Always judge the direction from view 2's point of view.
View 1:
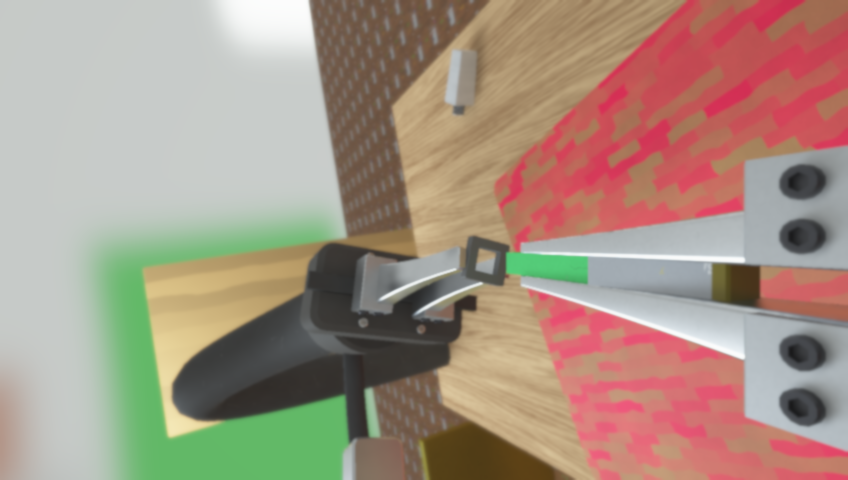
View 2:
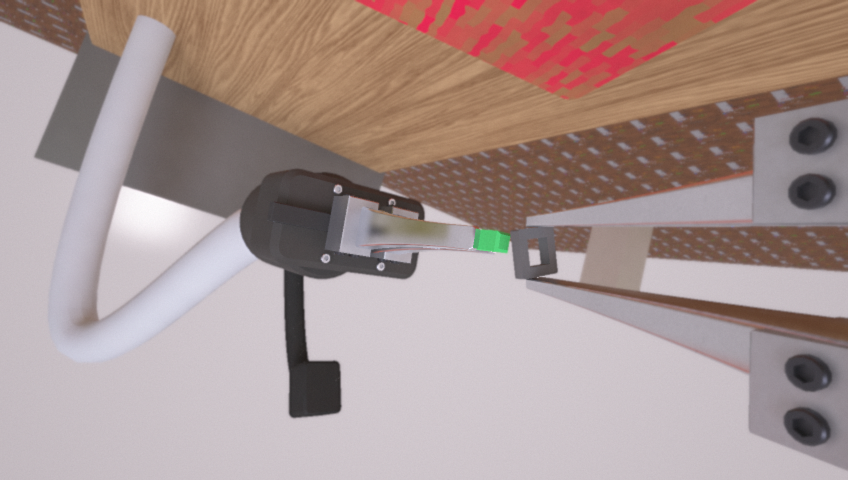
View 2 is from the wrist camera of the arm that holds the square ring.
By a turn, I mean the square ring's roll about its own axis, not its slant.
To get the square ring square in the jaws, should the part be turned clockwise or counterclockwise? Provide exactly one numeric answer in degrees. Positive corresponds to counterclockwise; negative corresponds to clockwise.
-4
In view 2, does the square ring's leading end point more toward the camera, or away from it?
away
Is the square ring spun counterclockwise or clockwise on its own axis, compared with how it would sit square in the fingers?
counterclockwise
